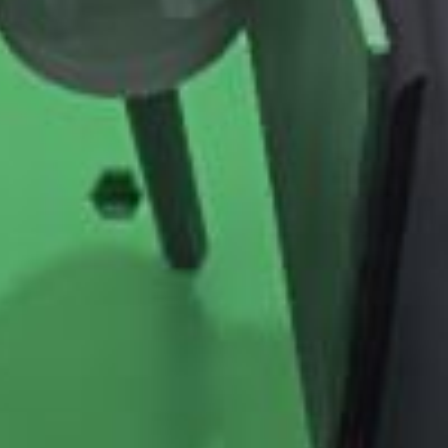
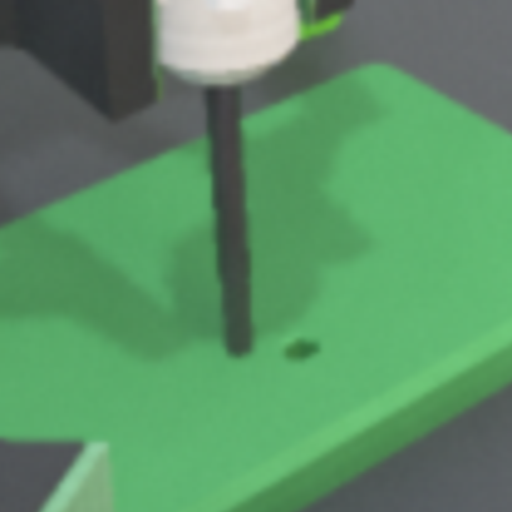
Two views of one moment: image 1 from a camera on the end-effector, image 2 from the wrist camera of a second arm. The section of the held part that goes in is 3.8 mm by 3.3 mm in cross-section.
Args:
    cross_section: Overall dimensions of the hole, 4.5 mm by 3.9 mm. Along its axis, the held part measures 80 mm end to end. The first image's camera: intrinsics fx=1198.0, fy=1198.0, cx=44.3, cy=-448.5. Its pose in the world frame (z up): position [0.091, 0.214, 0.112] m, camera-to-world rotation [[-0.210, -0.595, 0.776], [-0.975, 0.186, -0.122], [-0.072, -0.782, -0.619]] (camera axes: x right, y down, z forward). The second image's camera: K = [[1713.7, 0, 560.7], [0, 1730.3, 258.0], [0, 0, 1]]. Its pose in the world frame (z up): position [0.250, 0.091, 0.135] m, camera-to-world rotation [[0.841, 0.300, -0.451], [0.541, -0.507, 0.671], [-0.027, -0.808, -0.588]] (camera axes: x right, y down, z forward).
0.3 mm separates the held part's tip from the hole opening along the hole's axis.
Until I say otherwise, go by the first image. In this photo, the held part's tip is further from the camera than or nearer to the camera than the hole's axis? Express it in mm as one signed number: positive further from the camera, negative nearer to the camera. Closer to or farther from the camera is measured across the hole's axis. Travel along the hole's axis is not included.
-4.4
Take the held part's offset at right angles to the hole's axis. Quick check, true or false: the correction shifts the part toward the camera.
False
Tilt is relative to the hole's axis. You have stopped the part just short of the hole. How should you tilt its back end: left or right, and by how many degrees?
Right, 5°
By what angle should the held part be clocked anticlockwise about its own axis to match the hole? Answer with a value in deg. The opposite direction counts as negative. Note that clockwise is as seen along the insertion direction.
0
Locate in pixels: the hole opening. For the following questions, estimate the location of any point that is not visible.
(116, 194)
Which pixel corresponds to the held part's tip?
(185, 250)
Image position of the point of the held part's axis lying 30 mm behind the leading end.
(141, 54)
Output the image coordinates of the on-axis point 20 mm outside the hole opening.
(107, 71)
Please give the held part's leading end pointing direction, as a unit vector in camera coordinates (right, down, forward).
[0.17, 0.78, 0.61]
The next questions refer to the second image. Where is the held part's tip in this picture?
(239, 349)
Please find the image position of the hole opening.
(299, 347)
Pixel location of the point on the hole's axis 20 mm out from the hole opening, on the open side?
(278, 207)
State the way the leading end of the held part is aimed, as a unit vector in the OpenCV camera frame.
[-0.05, 0.84, 0.54]
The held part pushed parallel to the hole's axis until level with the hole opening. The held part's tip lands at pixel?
(239, 351)
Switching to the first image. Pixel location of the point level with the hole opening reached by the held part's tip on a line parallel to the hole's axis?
(185, 252)
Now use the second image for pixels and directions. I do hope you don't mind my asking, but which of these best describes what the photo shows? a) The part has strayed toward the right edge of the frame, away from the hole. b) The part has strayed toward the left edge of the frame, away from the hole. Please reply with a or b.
b
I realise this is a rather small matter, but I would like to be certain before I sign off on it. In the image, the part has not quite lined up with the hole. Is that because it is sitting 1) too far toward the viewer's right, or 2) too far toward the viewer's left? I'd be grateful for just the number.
2
